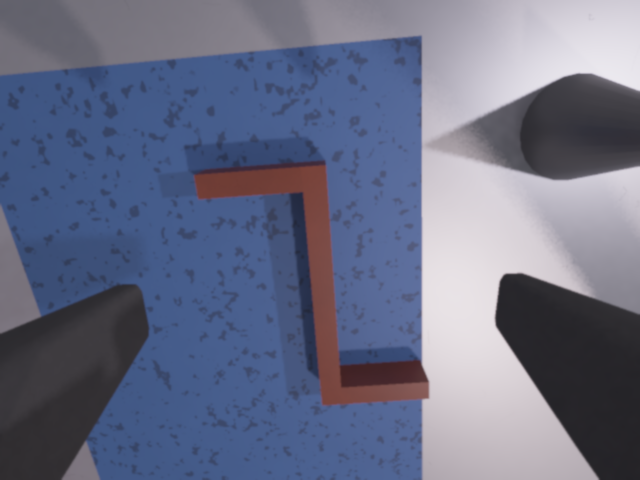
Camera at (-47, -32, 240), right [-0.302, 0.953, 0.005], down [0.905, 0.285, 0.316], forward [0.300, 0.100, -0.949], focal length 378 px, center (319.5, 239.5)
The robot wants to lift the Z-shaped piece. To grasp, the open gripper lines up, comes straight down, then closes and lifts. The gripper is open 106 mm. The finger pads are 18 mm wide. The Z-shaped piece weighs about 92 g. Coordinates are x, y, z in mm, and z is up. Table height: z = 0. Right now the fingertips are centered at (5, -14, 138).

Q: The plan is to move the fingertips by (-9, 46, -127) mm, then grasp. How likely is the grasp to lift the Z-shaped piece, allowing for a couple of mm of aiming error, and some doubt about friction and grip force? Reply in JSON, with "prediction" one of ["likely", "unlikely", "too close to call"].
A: {"prediction": "too close to call"}

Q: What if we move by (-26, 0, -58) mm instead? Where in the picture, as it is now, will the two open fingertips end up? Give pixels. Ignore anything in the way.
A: (214, 192) and (462, 185)

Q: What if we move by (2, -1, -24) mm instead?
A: (171, 280) and (461, 272)
